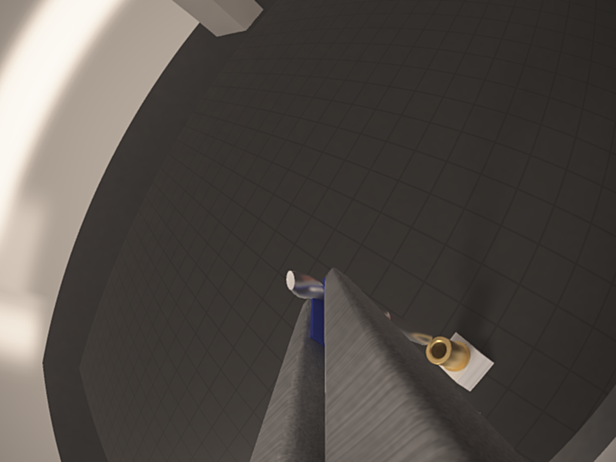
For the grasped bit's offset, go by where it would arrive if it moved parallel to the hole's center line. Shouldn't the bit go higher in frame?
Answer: No

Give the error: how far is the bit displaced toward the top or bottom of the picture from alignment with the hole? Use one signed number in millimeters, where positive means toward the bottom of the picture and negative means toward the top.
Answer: -4.2 mm

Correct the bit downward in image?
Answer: Yes

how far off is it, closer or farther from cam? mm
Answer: farther, 11.5 mm

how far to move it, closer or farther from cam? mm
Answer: closer, 11.5 mm
